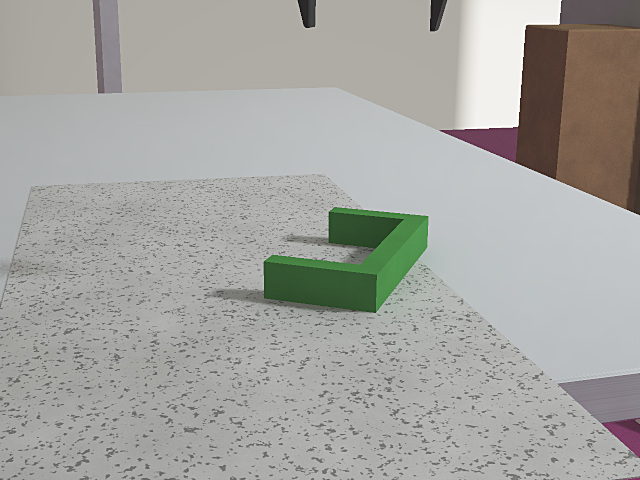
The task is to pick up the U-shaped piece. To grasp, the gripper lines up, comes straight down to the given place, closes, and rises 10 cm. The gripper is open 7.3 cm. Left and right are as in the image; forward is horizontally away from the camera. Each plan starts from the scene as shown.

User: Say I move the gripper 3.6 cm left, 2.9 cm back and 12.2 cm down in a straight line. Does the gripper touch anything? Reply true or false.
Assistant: false

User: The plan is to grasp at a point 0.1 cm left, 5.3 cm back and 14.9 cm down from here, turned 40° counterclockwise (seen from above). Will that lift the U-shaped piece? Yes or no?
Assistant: No

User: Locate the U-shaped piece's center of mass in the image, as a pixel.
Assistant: (370, 255)

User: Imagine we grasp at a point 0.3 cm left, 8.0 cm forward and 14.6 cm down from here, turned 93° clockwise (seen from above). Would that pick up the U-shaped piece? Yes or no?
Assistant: Yes

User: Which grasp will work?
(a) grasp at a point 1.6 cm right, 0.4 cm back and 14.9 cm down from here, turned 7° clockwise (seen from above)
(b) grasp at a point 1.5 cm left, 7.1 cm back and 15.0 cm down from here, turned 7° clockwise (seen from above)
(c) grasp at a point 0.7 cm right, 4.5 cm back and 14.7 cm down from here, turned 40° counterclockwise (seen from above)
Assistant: (a)

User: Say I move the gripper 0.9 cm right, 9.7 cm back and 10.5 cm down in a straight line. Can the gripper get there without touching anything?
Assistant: Yes.

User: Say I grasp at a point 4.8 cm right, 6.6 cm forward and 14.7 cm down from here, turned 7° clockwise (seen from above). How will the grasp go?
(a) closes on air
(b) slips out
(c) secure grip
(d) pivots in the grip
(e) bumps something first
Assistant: e

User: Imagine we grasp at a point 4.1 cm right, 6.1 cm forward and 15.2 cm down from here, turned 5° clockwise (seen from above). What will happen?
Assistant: A finger hits the U-shaped piece on the way in.

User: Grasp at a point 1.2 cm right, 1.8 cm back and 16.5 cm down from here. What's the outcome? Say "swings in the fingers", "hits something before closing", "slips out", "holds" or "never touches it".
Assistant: hits something before closing
